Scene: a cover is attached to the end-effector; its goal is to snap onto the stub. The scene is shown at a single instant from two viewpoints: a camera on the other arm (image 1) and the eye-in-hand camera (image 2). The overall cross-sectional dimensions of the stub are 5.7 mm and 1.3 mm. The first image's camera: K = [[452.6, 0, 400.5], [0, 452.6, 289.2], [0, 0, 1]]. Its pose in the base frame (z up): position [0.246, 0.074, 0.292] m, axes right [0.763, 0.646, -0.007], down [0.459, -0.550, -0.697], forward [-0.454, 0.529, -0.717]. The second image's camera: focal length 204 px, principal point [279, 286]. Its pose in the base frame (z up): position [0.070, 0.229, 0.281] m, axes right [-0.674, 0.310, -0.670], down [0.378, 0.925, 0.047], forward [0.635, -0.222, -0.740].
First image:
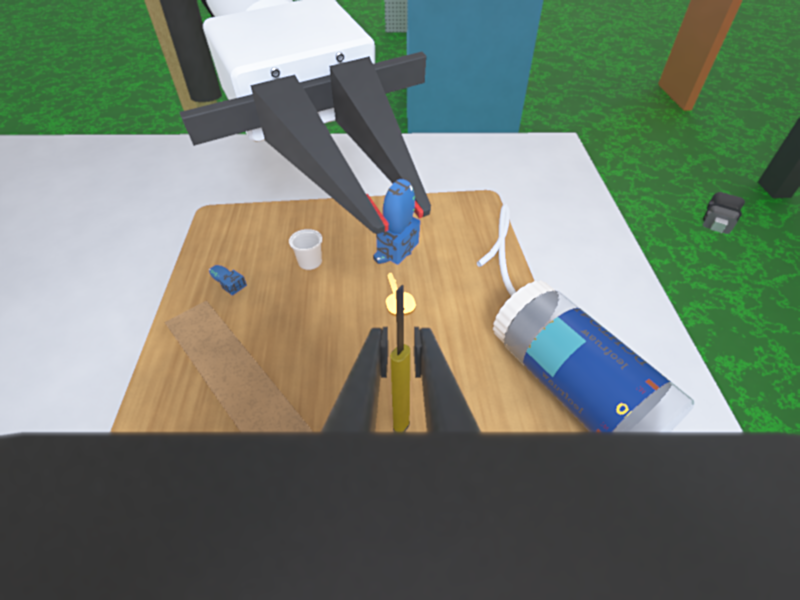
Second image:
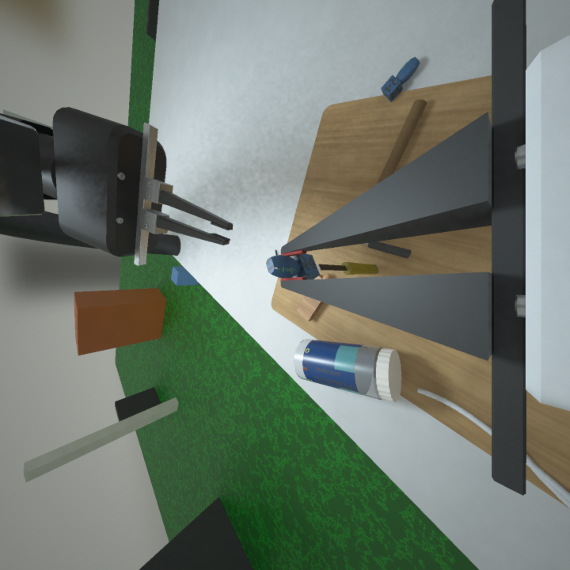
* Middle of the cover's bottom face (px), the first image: [397, 247]
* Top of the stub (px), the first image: [399, 288]
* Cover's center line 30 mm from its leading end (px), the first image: [399, 198]
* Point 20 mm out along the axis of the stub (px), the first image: [399, 256]
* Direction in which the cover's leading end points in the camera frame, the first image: [-0.02, 0.58, 0.81]
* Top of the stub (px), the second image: [318, 267]
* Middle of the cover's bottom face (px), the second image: [310, 268]
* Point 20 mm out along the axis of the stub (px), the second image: [304, 266]
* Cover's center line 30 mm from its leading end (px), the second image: [277, 266]
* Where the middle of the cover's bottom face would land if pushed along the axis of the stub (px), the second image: [324, 269]
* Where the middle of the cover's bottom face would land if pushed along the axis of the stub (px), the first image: [398, 279]

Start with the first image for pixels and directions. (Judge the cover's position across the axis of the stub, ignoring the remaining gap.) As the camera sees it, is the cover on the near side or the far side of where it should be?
the far side

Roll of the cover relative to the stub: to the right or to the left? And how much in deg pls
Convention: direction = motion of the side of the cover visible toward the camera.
Right, 1°

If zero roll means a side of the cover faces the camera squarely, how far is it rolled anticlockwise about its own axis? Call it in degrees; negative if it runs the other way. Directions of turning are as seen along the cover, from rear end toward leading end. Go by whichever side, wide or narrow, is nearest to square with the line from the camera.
-35

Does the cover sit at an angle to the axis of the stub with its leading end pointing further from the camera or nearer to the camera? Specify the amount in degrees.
Further, 9°

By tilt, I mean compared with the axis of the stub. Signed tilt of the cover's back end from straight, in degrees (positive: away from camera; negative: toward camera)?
-9°

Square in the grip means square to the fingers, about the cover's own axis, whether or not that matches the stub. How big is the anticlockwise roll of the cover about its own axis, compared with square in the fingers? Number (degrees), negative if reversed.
26

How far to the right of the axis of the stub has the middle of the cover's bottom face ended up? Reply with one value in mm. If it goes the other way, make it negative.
-0.5

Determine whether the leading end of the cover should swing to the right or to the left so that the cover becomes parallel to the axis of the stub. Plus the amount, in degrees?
Right, 1°

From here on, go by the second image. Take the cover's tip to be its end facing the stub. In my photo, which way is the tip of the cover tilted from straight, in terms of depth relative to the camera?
Toward the camera

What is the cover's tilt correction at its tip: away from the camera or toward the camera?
The tip needs 9° away from the camera.
